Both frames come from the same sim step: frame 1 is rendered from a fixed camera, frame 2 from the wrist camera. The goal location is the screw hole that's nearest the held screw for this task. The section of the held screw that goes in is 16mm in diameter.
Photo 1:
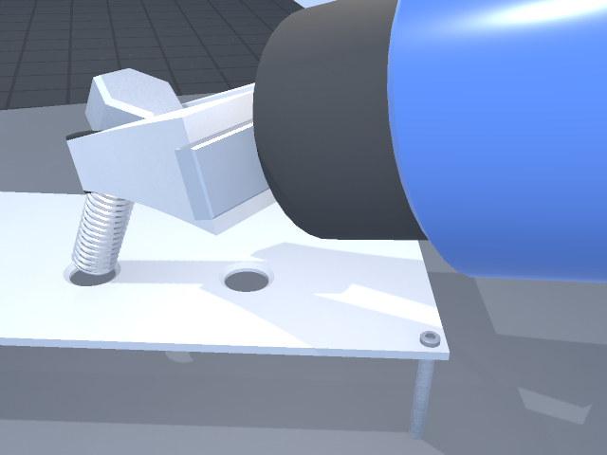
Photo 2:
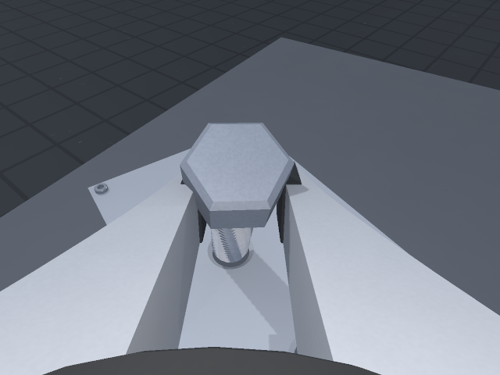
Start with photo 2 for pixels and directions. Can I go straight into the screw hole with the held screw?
No. Swing the held screw's top 3° to the left and 21° further from the camera, pivoting on its bottom. Shift the held screw 1.5 mm further from the camera. Then push it straight in.
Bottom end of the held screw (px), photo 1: [93, 261]
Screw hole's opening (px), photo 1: [92, 271]
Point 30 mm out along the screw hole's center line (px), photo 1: [83, 197]
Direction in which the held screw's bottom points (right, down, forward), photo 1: [-0.37, 0.75, 0.55]
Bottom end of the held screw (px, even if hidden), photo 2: [230, 245]
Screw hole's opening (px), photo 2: [230, 249]
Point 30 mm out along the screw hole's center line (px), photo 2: [228, 202]
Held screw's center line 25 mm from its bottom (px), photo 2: [232, 225]
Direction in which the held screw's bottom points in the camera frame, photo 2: [-0.08, 0.43, 0.90]
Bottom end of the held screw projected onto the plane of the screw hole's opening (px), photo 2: [230, 252]
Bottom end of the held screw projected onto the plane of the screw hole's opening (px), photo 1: [94, 272]
